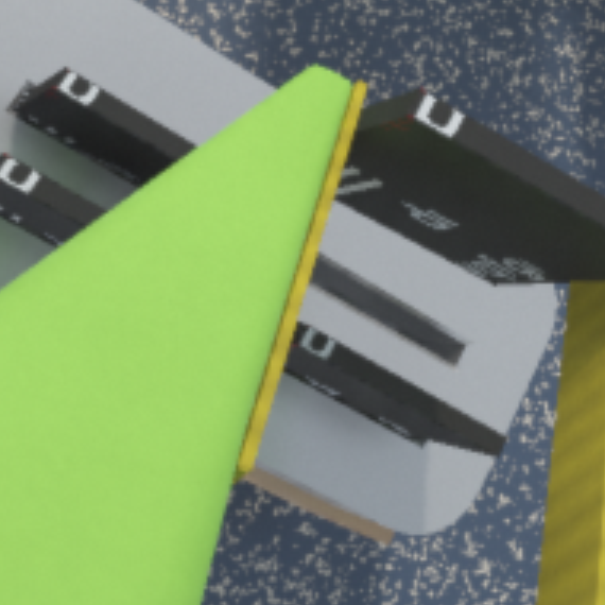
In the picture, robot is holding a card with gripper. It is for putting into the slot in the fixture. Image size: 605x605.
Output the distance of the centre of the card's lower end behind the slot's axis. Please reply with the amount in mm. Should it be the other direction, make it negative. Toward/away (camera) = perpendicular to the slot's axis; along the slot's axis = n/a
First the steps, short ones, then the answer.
Leading end at (386, 215), slot at (374, 304)
Gap along the axis ≈ 31.4 mm
Pushed straight in, it lands at (274, 225)
Its miss has a component of 104.1 px toward the viewer
Scale that way ≈ 8.99 px/mm
Offset = 104.1 / 8.99 = 11.6 mm
So: -11.6
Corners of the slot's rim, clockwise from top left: (287, 238), (468, 345), (457, 366), (274, 260)
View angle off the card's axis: 22 degrees
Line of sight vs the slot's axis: 22 degrees
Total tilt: 2 degrees
